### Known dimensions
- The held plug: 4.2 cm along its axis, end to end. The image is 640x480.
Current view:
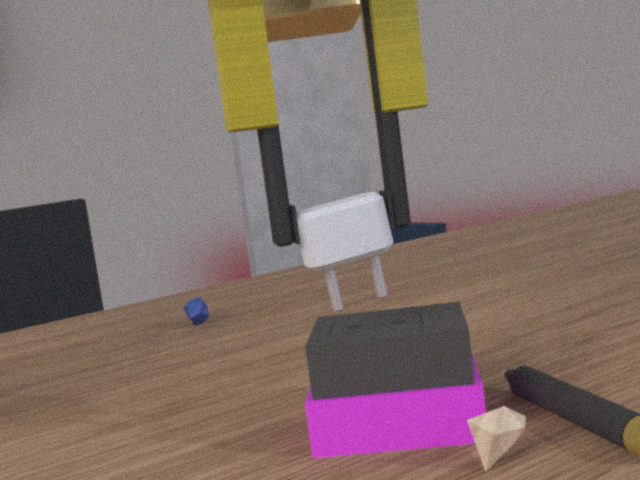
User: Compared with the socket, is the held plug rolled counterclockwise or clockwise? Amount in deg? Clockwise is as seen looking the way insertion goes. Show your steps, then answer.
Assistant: Across its tip, its midline runs from [333, 311] to [387, 295]
Matched to the socket, that would run from [332, 309] to [389, 297]
So it's rolled about 19° counterclockwise
So: counterclockwise, 19 deg
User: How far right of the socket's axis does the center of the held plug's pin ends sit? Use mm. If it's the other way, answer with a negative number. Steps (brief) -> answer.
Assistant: Tip at [360, 303], socket at [375, 324]
Gap along the axis ≈ 12.4 mm
Pushed straight in, it lands at [364, 333]
Its miss has a component of 12.3 px left
Scale that way ≈ 2.44 px/mm
Offset = 12.3 / 2.44 = 5.0 mm
So: -5.0
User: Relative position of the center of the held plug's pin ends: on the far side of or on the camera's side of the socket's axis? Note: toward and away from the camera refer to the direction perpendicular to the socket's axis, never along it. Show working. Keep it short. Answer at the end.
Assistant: Tip at [360, 303], socket at [375, 324]
Gap along the axis ≈ 12.4 mm
Pushed straight in, it lands at [364, 333]
Its miss has a component of 7.5 px towards the camera
Scale that way ≈ 0.57 px/mm
Offset = 7.5 / 0.57 = 13.2 mm
So: camera's side
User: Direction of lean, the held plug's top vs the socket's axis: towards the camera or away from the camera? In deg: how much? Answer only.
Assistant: towards, 3 deg
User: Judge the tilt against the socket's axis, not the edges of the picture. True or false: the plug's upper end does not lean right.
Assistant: true
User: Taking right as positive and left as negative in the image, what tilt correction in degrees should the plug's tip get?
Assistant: -6°
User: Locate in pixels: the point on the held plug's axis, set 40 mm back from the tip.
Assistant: [337, 207]
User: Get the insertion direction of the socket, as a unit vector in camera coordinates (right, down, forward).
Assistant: [0.13, 0.98, 0.12]
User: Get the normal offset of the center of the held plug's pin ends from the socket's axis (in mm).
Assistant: 14.1 mm
